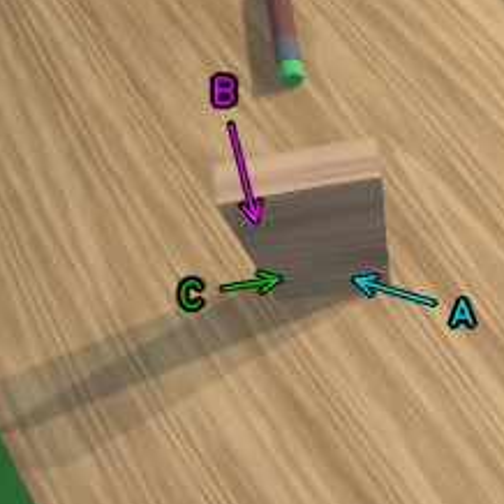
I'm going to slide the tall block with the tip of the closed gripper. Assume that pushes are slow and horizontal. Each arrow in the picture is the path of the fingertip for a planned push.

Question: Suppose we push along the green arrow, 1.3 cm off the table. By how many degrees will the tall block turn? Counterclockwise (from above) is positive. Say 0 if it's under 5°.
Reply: 0

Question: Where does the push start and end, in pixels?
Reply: From [222, 288] to [278, 279]
